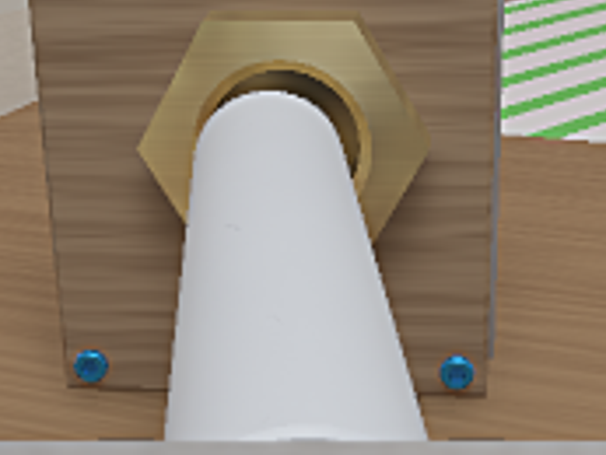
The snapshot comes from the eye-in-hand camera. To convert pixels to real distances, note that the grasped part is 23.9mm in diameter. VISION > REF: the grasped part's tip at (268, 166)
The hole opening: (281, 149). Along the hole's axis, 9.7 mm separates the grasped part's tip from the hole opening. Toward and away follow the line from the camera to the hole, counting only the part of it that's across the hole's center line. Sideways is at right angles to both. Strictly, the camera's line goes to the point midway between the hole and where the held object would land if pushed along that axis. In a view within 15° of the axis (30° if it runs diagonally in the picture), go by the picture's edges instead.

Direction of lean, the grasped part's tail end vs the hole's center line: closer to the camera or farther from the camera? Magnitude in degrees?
6.2° closer
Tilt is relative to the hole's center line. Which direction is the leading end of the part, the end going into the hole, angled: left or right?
left
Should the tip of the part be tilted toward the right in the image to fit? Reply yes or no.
yes
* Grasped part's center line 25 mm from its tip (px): (272, 206)
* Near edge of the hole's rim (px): (311, 79)
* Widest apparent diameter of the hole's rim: 156 px
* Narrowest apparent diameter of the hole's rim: 149 px
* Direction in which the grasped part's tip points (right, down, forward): [-0.04, -0.37, 0.93]
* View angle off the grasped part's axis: 13.4°
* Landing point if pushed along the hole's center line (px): (276, 149)
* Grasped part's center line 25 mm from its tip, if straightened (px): (247, 215)
